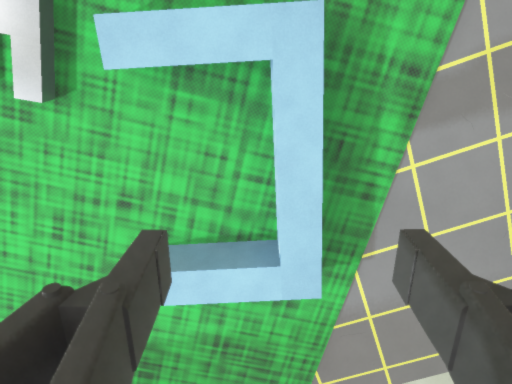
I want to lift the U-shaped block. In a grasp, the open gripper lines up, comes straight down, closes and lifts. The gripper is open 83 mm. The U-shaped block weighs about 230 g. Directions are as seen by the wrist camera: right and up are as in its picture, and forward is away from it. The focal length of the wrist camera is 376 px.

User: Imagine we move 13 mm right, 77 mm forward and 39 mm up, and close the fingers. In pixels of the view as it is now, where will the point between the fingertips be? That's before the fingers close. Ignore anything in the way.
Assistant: (295, 165)

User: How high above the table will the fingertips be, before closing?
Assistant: 17 mm

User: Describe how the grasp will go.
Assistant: It's held firmly, and lifts cleanly.
